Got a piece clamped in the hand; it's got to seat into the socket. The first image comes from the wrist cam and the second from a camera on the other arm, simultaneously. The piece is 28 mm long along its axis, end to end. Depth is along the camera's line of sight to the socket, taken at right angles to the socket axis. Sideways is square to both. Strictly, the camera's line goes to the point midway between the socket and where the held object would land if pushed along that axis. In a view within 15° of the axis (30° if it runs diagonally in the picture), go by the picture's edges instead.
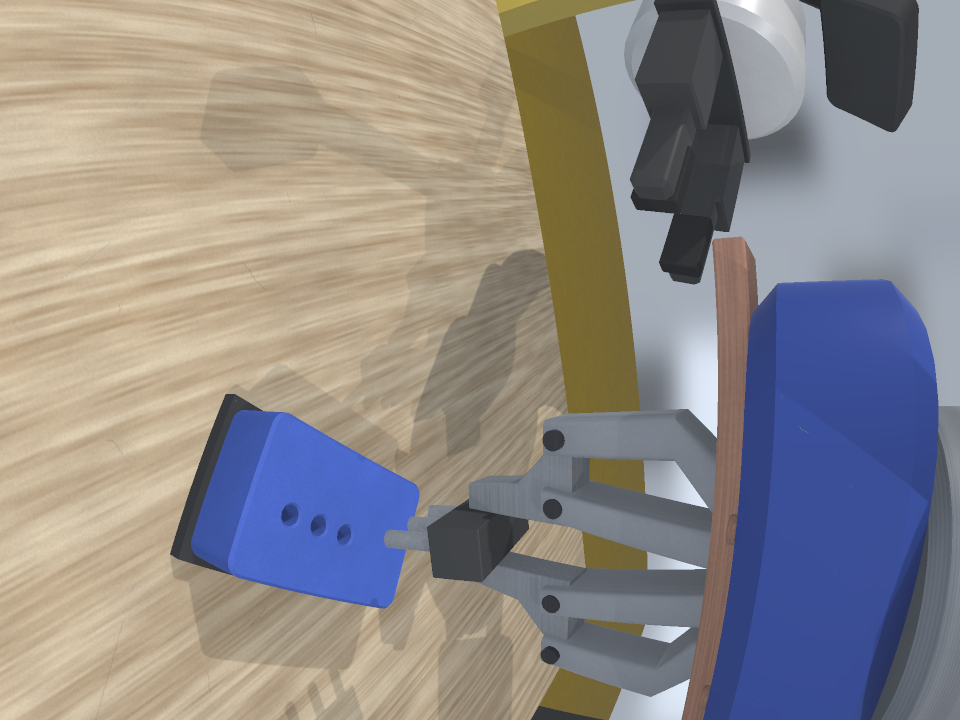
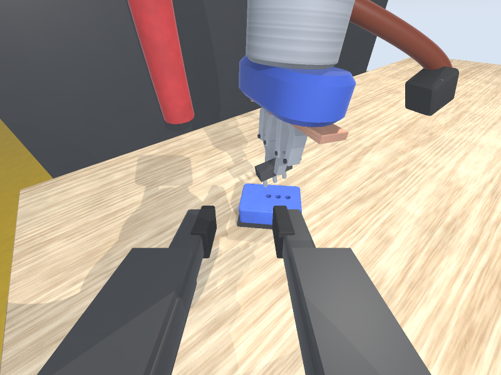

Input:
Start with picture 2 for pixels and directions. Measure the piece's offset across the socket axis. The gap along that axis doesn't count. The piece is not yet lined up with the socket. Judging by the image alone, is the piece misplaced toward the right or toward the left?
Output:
Toward the left
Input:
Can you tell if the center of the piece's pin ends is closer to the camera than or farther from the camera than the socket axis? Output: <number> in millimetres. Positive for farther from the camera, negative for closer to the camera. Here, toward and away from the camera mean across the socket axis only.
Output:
-7.0
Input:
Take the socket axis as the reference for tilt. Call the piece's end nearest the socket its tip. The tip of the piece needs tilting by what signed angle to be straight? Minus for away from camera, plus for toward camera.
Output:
+7°
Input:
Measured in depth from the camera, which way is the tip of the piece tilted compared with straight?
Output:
Away from the camera
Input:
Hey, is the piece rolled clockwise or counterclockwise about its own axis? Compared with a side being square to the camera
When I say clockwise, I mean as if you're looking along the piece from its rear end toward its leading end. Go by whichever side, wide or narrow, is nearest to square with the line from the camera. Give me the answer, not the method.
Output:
Counterclockwise
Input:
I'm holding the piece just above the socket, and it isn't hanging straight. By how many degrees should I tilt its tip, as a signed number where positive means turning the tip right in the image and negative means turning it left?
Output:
-6°
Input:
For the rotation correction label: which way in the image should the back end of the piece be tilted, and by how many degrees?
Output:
Right, 6°
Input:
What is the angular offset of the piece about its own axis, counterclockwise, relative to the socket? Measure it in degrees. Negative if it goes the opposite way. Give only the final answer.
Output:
30
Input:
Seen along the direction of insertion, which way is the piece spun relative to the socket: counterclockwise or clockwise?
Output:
It's spun counterclockwise.
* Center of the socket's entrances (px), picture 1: (320, 526)
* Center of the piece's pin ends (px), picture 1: (411, 524)
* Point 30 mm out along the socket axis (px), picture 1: (394, 544)
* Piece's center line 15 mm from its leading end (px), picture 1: (461, 527)
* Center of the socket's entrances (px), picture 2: (277, 196)
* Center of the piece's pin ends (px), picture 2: (275, 181)
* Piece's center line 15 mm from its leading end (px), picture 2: (274, 171)
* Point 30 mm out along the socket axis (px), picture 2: (279, 177)
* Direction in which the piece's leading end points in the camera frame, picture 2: [0.15, 0.66, 0.74]
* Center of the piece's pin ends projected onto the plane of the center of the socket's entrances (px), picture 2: (273, 200)
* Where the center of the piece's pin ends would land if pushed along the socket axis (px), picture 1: (336, 509)
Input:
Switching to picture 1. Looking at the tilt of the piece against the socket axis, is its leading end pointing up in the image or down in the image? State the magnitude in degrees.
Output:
6° down
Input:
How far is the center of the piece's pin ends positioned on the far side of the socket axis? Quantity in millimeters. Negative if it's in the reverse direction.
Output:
5.5
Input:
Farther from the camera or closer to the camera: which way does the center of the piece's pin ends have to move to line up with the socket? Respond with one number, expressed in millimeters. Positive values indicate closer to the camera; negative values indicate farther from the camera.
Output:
5.5
